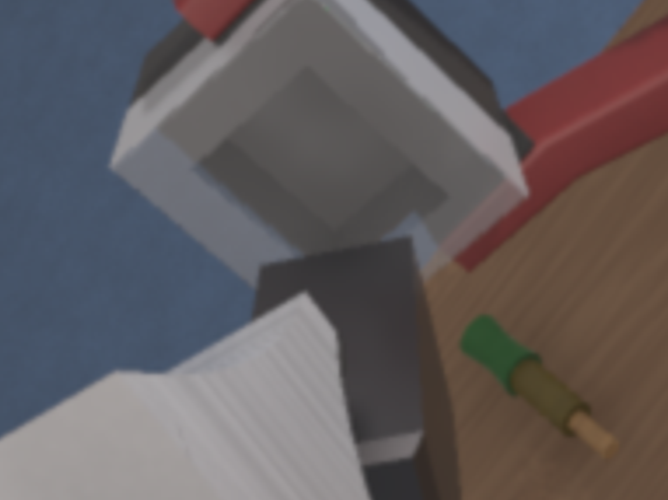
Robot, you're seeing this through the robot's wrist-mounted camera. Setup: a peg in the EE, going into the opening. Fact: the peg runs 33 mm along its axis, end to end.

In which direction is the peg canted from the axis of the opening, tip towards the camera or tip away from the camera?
Away
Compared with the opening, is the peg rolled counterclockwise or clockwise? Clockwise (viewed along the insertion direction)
Clockwise
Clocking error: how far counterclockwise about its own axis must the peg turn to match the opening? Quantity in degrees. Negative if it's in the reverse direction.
31
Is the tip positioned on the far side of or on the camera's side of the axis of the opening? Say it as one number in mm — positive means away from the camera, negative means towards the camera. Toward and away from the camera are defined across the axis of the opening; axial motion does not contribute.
8
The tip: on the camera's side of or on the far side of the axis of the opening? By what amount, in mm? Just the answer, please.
8 mm to the far side
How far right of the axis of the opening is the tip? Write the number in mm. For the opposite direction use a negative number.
4
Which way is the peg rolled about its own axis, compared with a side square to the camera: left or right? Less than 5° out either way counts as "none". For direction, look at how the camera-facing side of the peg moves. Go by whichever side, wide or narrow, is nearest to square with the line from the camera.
Left
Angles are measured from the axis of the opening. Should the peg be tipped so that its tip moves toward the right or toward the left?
Its tip should move toward the left.
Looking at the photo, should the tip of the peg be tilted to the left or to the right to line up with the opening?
To the left.
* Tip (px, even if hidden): (358, 331)
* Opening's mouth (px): (321, 183)
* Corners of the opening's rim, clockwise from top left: (190, 169), (306, 65), (450, 197), (336, 294)
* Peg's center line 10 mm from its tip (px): (357, 390)
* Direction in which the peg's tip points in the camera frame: [0.00, -0.27, 0.96]
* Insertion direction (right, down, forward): [-0.05, -0.32, 0.94]
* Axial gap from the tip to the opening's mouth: 19 mm
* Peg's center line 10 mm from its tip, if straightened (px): (362, 394)
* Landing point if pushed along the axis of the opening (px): (353, 237)
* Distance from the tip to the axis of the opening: 9 mm
